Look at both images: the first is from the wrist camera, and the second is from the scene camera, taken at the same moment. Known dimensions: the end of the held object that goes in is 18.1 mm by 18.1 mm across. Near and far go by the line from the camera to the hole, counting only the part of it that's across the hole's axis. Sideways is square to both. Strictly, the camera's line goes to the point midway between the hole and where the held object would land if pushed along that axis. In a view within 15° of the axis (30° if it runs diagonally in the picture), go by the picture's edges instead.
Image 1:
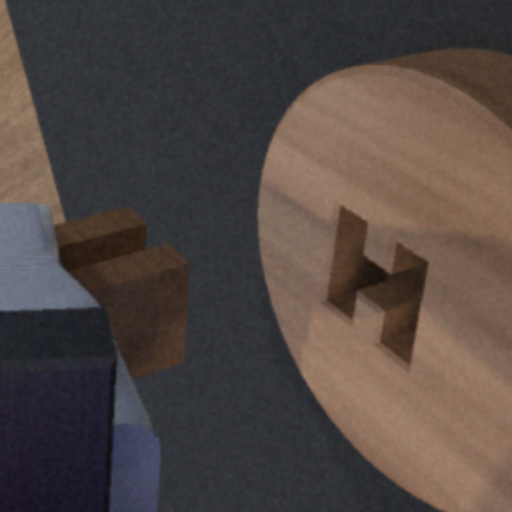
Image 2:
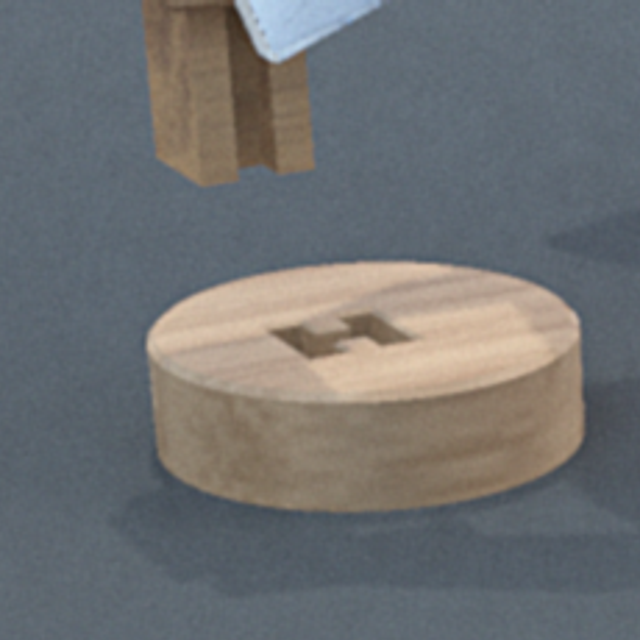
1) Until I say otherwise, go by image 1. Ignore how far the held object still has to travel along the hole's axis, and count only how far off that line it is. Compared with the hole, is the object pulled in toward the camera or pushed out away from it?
Pushed out

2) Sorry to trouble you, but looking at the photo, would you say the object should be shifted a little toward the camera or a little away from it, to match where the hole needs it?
toward
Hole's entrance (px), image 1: (370, 283)
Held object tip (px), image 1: (154, 282)
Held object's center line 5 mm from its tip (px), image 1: (127, 290)
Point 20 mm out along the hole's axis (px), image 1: (269, 316)
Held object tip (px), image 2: (235, 163)
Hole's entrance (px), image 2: (341, 332)
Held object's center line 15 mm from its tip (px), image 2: (226, 65)
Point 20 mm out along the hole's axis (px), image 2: (333, 209)
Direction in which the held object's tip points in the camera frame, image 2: [-0.01, 0.88, 0.48]
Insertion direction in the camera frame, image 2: [-0.01, 0.89, 0.46]
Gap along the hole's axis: 29.9 mm
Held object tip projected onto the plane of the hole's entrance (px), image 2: (251, 350)
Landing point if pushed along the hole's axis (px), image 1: (302, 239)

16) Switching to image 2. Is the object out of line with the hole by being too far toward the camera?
Yes

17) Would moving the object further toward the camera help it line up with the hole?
No
